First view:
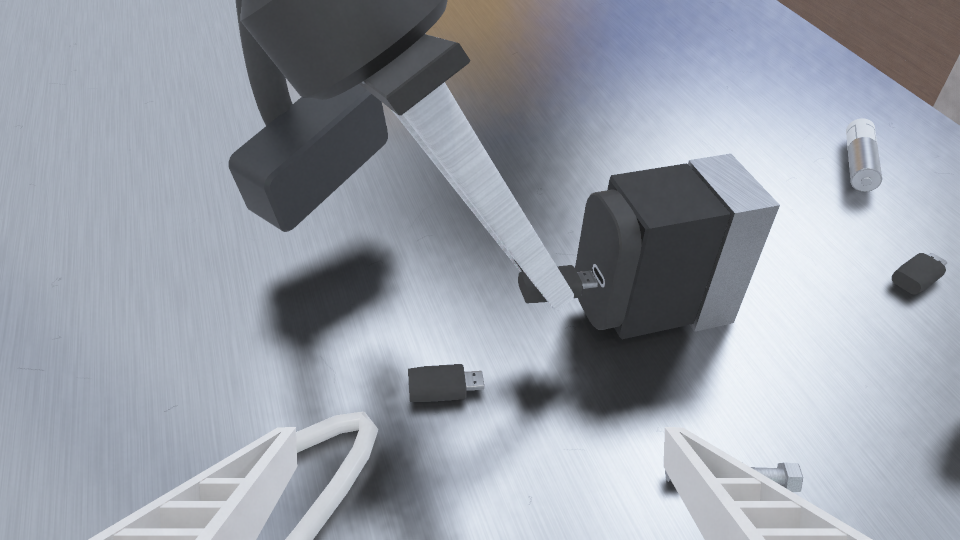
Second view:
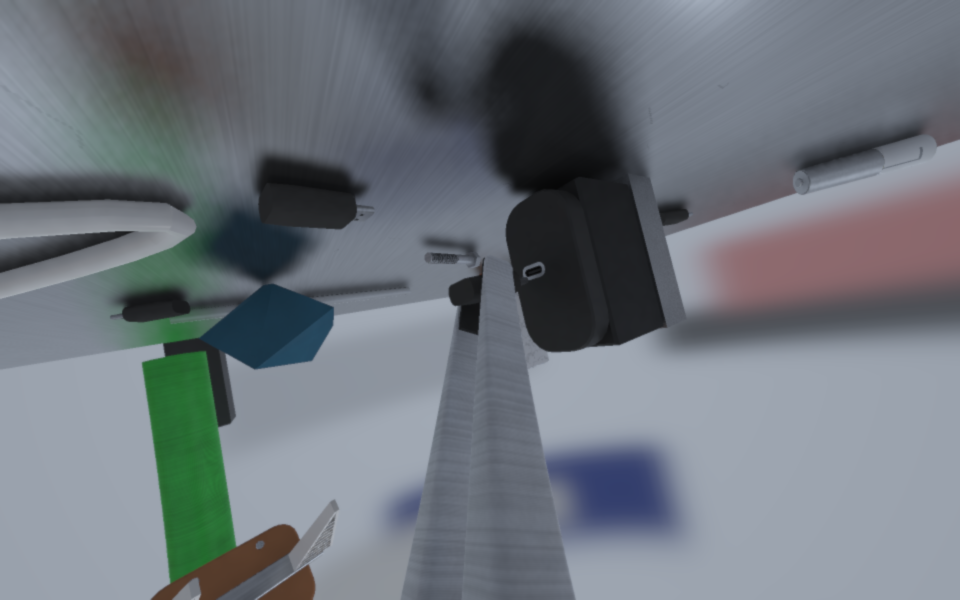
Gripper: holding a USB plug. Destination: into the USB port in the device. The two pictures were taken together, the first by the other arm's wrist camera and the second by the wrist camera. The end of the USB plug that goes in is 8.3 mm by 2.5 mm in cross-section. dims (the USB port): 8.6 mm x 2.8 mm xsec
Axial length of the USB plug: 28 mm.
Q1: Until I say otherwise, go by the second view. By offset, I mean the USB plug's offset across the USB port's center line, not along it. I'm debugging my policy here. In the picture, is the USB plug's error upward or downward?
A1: Downward
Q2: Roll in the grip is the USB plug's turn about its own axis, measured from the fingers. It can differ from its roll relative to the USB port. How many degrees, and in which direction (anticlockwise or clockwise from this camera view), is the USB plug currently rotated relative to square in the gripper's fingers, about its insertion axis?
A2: 19°, clockwise
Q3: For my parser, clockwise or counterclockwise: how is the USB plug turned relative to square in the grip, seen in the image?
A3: clockwise
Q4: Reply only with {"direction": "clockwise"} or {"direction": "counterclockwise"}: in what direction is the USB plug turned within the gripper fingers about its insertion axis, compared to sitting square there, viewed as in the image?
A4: {"direction": "clockwise"}
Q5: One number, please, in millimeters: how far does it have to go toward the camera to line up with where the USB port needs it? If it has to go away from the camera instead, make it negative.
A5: +3.4 mm
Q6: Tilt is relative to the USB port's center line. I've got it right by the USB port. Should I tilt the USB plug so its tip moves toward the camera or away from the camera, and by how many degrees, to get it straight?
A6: Tip toward the camera, 4°
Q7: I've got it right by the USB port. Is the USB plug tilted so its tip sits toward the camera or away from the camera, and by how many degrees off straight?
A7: Tip away from the camera, 4°
